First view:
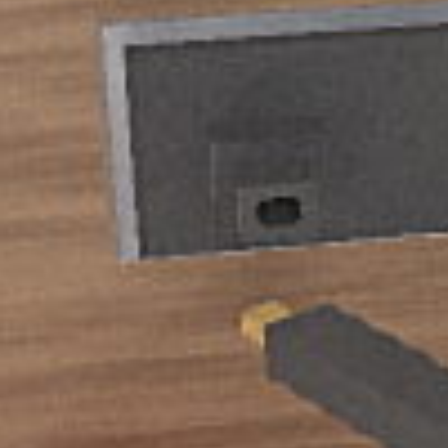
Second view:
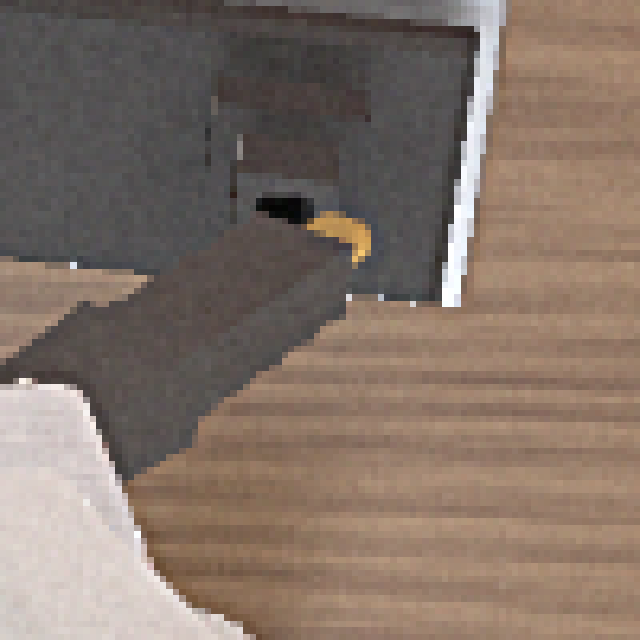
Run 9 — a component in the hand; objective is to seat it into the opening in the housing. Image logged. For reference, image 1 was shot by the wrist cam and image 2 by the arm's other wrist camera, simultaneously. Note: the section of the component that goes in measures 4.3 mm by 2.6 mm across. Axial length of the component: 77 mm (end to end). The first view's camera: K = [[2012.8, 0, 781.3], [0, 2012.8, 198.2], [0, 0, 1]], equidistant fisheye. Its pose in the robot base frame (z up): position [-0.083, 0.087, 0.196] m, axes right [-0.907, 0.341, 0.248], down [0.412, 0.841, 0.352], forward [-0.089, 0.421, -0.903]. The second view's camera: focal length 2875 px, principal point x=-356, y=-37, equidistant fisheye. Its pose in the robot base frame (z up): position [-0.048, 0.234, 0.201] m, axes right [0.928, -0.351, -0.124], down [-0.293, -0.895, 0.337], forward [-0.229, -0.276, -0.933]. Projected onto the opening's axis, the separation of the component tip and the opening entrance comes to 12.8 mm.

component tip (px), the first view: x=260, y=317
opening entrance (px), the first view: x=279, y=212
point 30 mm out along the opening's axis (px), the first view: x=314, y=346
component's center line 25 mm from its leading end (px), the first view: x=436, y=417
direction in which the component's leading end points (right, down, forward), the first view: [-0.74, -0.27, 0.62]
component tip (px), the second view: x=343, y=234
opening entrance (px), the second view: x=284, y=214
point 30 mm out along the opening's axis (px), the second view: x=287, y=420
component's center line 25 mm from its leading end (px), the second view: x=146, y=367
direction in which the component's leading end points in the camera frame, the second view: [0.64, -0.23, 0.73]
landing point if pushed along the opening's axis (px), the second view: x=338, y=156
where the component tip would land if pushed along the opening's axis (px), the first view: x=248, y=262

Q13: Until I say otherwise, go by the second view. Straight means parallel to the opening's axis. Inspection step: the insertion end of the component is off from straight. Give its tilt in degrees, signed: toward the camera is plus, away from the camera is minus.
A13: -6°

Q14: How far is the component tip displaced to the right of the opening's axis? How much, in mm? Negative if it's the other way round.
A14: +3.9

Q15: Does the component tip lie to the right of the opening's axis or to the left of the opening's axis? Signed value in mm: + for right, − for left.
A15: +3.9

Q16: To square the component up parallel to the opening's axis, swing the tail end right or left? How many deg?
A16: right, 28°

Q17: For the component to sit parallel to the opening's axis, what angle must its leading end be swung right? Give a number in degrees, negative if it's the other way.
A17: -28

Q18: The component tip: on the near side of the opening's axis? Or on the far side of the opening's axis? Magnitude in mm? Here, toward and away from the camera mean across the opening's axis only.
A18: near side, 4.2 mm
